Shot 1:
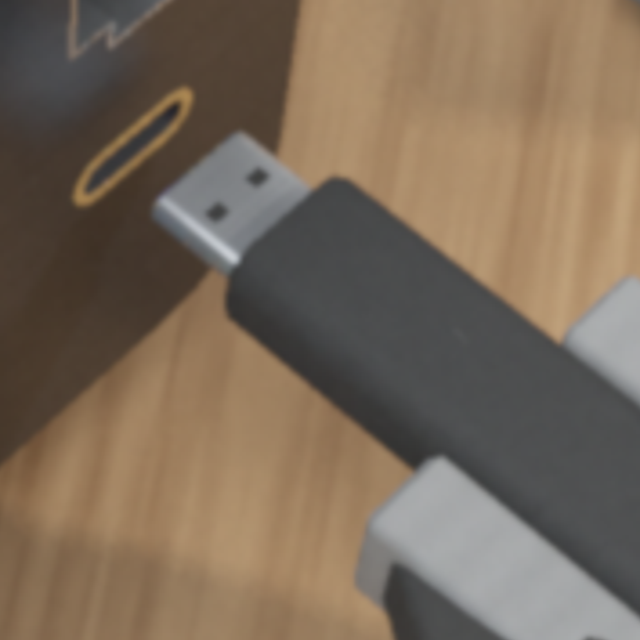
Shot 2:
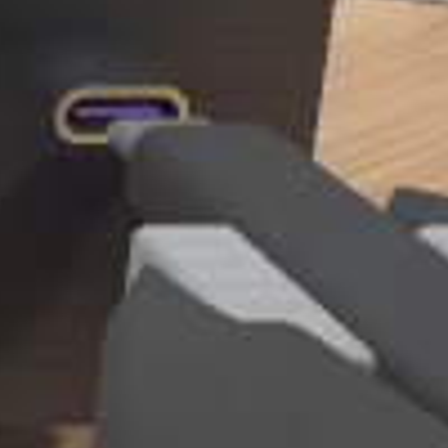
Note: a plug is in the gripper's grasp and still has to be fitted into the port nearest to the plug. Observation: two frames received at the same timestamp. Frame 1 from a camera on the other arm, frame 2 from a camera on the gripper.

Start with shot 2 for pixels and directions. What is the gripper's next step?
Shift the plug 0.001 m left. Then push it straight in.
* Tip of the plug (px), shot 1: [195, 173]
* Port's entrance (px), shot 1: [133, 146]
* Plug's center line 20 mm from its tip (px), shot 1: [447, 376]
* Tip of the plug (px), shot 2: [159, 132]
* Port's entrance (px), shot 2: [121, 115]
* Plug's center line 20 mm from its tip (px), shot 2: [288, 242]
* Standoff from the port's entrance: 0.004 m
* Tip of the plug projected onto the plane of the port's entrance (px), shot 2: [137, 114]
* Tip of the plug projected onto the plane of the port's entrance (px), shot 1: [146, 134]
